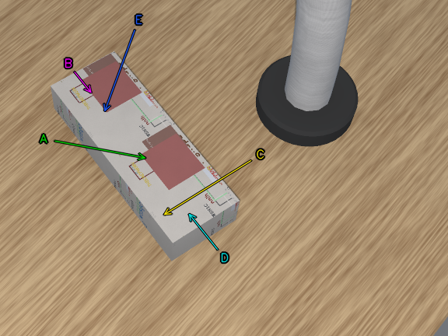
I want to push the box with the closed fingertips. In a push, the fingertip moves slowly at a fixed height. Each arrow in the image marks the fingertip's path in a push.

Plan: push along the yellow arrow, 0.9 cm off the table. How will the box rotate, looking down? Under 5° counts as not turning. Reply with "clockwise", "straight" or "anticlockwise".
clockwise
